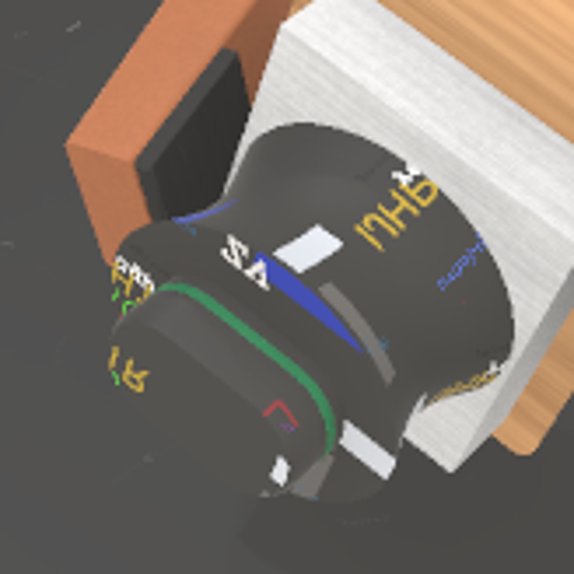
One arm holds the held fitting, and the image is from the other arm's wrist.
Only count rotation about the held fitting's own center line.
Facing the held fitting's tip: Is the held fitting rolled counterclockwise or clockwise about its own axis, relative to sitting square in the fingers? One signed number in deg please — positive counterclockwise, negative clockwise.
-20
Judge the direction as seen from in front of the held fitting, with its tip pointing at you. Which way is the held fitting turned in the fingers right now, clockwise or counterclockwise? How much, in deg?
clockwise, 20°
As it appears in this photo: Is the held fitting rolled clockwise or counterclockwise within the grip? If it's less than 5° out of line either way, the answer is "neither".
clockwise
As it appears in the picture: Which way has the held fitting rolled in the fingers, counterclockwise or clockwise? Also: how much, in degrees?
clockwise, 20°
